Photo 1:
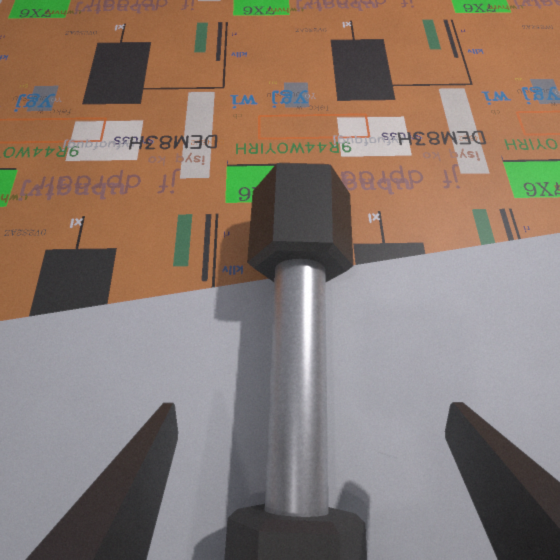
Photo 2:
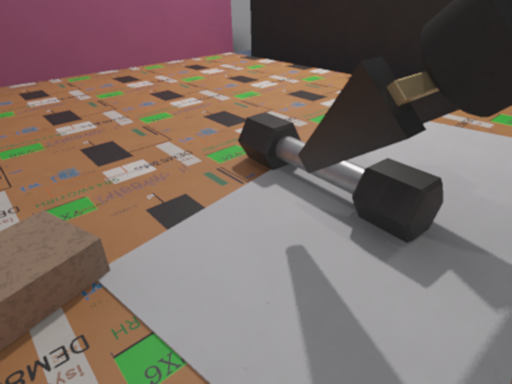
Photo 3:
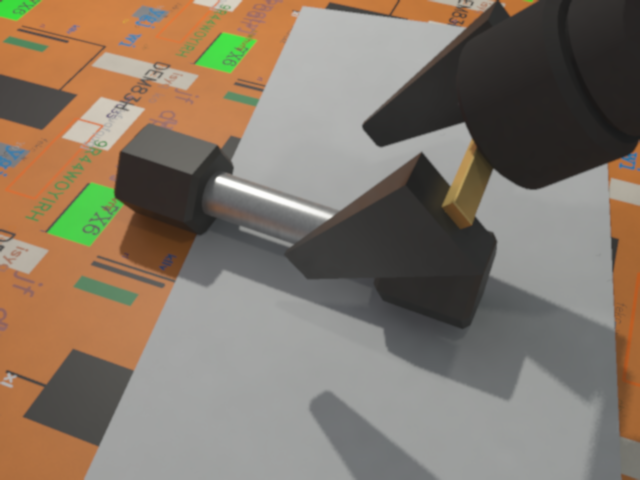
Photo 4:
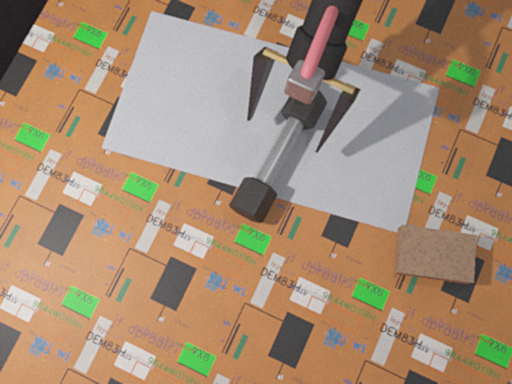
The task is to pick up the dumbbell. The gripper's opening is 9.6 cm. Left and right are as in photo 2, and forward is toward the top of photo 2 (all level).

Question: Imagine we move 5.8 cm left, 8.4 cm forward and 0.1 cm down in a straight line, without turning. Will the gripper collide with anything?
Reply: No.
